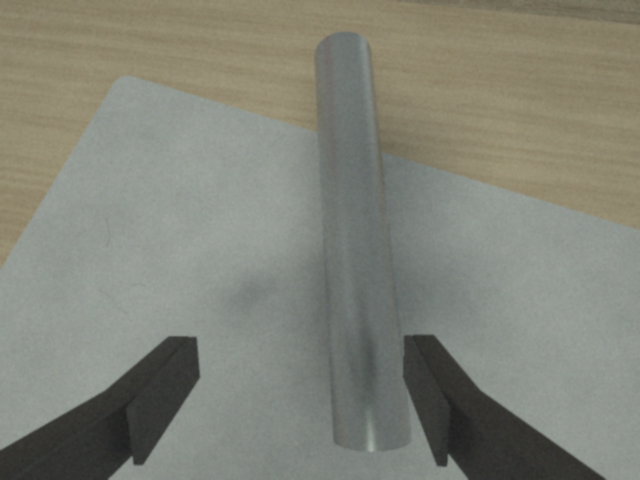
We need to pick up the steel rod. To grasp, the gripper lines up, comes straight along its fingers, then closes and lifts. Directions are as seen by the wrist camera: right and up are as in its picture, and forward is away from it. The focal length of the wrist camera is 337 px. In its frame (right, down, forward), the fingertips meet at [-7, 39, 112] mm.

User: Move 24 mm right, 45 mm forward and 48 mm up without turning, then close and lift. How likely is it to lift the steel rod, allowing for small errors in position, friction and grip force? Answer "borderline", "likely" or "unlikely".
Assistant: unlikely
